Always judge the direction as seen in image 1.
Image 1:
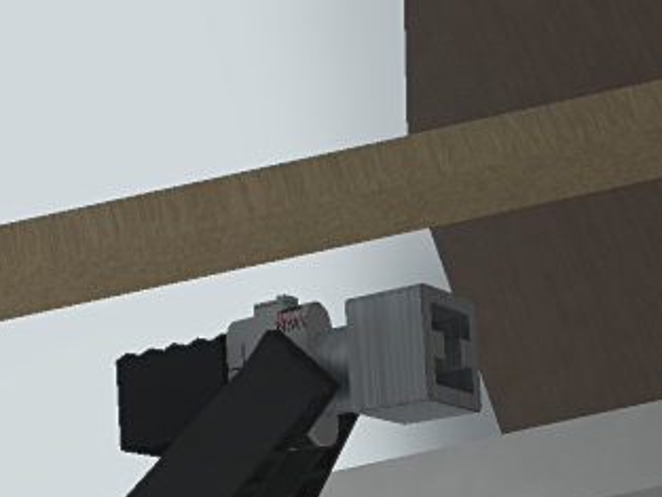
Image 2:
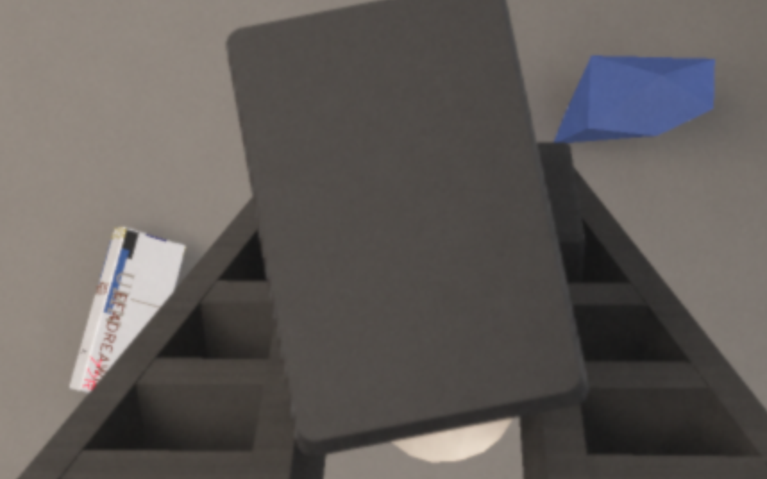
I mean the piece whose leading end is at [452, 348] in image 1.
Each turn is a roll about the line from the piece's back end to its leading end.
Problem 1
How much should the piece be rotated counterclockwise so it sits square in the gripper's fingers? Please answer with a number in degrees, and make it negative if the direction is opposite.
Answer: +11
